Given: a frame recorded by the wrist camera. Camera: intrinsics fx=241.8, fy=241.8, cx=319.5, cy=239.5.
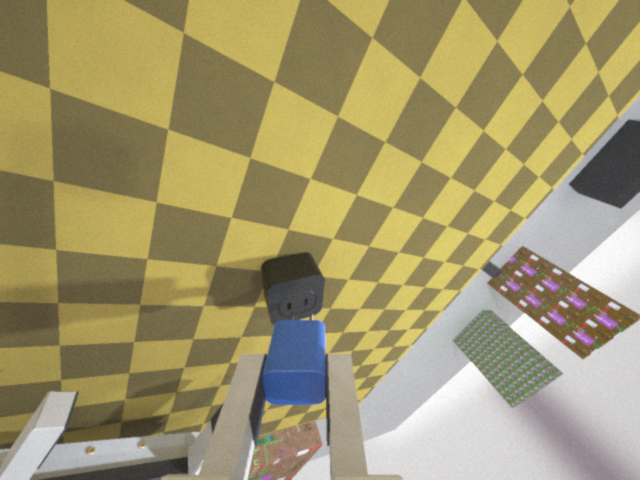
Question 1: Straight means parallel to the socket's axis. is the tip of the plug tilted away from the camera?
yes

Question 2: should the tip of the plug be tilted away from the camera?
no

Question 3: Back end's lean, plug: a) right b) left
b

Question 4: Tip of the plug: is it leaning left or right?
Right.

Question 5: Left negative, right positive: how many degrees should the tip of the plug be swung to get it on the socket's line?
-18°
